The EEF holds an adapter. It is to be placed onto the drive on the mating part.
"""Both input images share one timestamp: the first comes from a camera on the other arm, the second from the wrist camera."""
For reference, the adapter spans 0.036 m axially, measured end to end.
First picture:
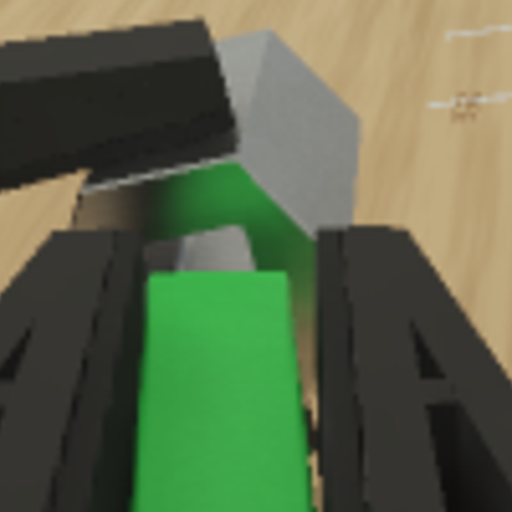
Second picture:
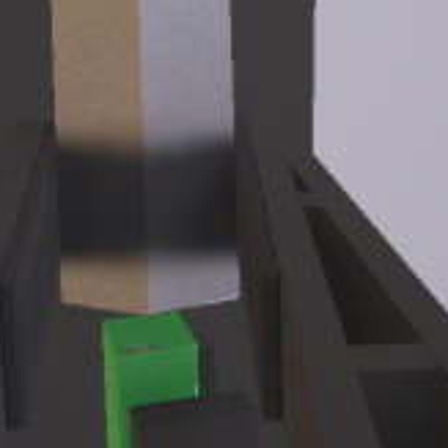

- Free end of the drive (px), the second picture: (148, 332)
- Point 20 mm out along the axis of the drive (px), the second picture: (141, 168)

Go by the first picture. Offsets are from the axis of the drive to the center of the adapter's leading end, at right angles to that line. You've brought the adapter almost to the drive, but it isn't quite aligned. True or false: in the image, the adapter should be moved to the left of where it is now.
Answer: False
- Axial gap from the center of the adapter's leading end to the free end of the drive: 6.4 mm
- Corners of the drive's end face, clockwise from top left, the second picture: (101, 320), (177, 310), (197, 343), (116, 355)
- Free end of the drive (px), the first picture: (218, 338)

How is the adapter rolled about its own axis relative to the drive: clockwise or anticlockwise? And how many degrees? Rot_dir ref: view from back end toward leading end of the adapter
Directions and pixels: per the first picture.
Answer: Clockwise, 13°
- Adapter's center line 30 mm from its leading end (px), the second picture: (142, 29)
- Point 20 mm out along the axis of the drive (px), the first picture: (216, 243)

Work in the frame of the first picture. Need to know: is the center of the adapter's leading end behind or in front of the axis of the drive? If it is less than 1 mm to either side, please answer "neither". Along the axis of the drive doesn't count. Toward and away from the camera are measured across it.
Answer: neither
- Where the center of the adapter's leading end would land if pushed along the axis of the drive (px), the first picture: (192, 335)
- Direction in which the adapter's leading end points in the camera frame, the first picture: [-0.08, 0.22, -0.97]
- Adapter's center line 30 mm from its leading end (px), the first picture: (229, 170)
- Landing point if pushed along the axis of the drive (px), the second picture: (153, 338)
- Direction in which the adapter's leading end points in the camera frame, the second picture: [0.03, 1.00, 0.01]
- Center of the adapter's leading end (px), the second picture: (151, 286)

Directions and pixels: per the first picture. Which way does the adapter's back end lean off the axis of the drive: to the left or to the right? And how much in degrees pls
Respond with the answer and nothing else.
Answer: Right, 6°

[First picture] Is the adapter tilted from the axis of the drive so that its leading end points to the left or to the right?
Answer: Left
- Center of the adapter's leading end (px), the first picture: (192, 302)

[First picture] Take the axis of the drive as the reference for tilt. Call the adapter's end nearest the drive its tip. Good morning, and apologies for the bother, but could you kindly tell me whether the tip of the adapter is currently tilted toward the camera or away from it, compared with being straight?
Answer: Away

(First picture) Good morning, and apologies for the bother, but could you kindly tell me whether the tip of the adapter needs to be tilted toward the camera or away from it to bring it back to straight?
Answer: Toward

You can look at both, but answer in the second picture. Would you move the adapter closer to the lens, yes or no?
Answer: No

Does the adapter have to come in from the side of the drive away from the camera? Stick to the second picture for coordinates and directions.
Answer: No
